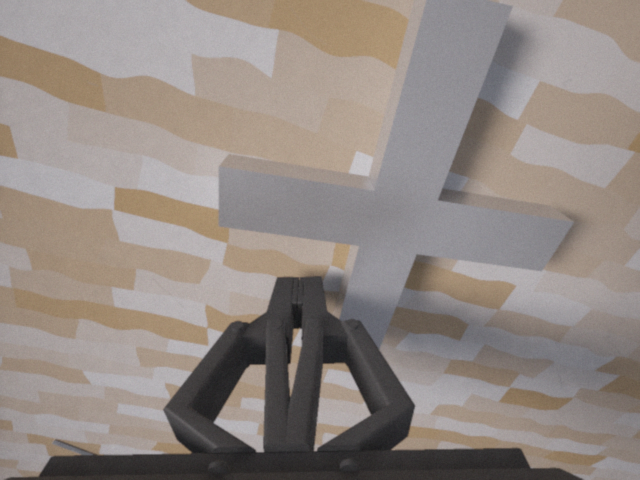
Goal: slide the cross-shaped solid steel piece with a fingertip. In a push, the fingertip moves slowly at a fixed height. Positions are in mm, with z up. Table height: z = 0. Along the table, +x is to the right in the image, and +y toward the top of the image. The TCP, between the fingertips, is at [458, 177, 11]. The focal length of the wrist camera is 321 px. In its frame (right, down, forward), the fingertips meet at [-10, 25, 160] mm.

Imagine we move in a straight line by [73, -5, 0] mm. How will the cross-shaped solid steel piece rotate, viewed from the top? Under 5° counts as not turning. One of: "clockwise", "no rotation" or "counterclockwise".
counterclockwise

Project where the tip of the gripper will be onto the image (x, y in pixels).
[443, 296]
